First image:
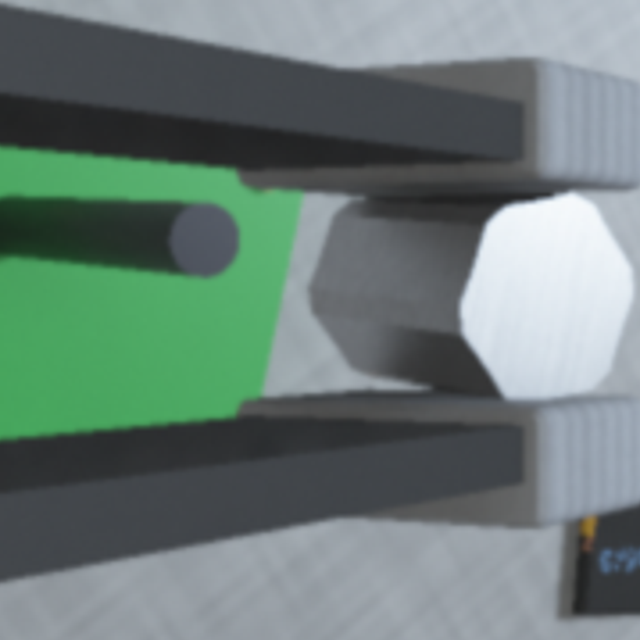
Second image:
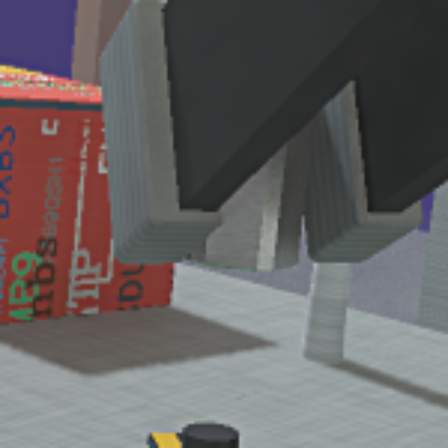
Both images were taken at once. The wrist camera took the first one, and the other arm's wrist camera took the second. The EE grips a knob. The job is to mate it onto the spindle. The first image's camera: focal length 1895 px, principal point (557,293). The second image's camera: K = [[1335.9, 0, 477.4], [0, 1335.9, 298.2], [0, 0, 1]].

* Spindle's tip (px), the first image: (205,240)
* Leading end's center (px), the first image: (390,282)
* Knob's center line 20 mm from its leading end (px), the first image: (541,299)
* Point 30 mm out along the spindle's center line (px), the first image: (383,252)
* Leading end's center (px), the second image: (232,259)
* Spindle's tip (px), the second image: (211,431)
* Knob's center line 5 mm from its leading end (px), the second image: (236,218)
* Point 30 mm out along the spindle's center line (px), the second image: (239,177)
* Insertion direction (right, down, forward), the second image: [-0.14, 0.97, 0.19]
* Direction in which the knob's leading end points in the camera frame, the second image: [-0.14, 0.98, 0.16]
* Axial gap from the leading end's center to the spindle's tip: 19.1 mm
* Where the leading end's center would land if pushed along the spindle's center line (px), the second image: (215,412)
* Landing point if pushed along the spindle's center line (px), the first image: (279,271)
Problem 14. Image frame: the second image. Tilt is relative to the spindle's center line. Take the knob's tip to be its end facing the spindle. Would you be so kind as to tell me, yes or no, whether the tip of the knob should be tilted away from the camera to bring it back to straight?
Yes
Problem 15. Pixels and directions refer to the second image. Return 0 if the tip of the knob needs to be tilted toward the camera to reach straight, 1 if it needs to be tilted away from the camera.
1
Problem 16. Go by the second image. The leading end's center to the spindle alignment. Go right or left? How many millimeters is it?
Left, 0.2 mm
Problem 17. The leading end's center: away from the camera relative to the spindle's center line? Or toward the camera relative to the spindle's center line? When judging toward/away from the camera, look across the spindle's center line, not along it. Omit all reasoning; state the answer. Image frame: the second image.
Away
